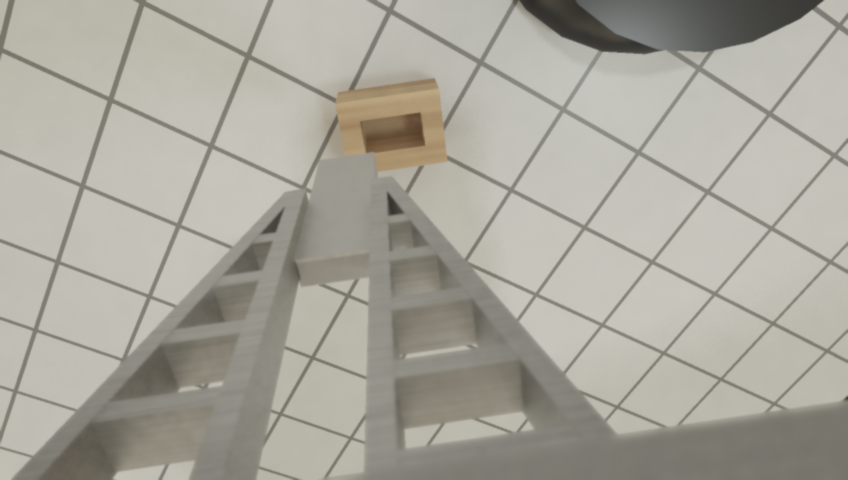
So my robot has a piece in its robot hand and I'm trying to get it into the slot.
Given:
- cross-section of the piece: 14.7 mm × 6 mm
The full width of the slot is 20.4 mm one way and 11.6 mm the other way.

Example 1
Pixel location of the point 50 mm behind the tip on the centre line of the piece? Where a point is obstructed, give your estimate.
(338, 253)

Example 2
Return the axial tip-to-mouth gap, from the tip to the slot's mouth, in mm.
40 mm

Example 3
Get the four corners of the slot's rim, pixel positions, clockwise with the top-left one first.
(359, 121), (421, 112), (425, 145), (365, 154)

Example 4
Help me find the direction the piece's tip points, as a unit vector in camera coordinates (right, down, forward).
[-0.07, -0.45, 0.89]

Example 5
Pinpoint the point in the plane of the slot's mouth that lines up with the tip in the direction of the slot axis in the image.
(353, 124)

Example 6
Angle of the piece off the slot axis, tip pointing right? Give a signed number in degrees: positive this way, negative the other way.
0

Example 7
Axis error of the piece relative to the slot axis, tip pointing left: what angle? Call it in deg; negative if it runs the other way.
0

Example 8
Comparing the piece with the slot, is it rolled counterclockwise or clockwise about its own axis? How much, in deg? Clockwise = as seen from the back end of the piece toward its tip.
0°

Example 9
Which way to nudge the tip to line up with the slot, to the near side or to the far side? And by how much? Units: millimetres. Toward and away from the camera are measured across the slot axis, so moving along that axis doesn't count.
Far side, 3 mm

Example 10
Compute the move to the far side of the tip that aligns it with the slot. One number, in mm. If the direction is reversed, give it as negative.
3

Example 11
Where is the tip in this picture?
(348, 165)
